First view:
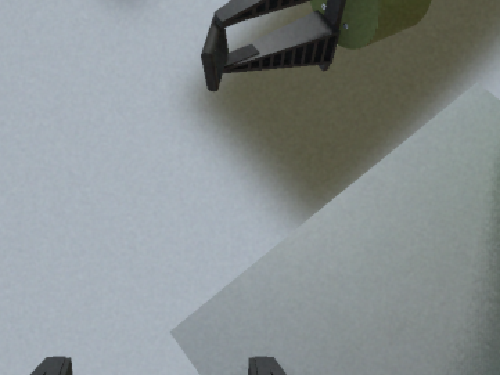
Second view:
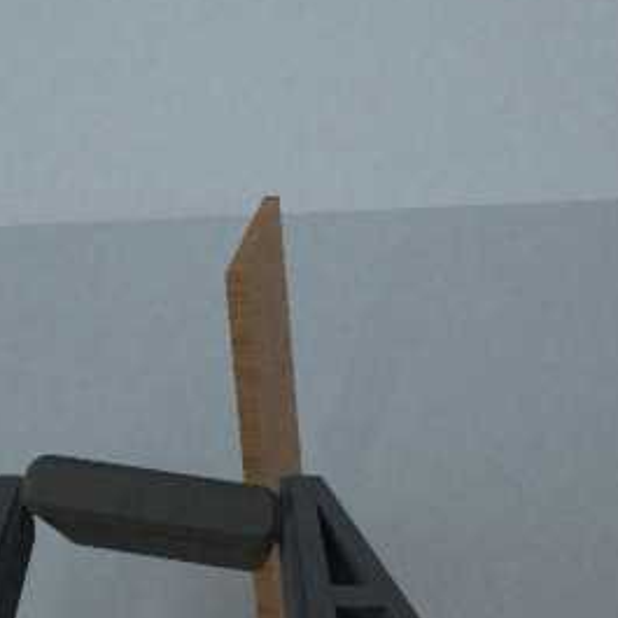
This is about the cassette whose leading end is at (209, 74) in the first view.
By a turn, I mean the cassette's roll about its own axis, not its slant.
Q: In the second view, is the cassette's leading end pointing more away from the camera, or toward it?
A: Away
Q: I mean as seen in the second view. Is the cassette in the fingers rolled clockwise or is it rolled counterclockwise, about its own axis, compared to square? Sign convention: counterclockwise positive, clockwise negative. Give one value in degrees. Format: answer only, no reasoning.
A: -8
